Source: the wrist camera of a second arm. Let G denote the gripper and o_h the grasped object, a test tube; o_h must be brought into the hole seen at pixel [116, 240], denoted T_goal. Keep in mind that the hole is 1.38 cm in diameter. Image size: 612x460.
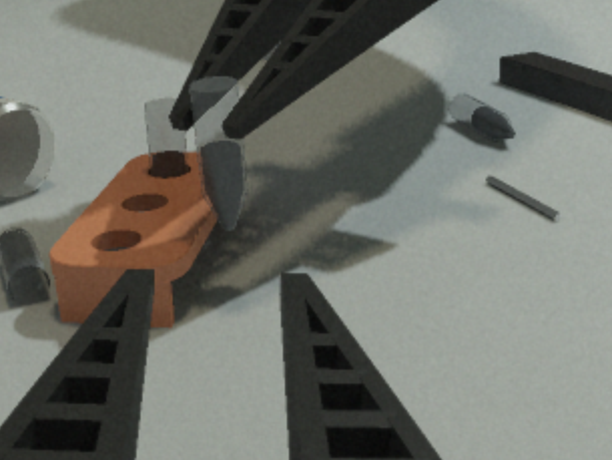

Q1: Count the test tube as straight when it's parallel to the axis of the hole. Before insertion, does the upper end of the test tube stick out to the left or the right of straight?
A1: left
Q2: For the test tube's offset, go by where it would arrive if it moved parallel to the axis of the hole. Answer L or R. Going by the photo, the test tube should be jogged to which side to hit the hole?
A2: L
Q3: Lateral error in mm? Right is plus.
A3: 29.9 mm
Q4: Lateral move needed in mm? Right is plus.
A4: -29.9 mm
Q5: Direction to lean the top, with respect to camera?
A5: Away from the camera.
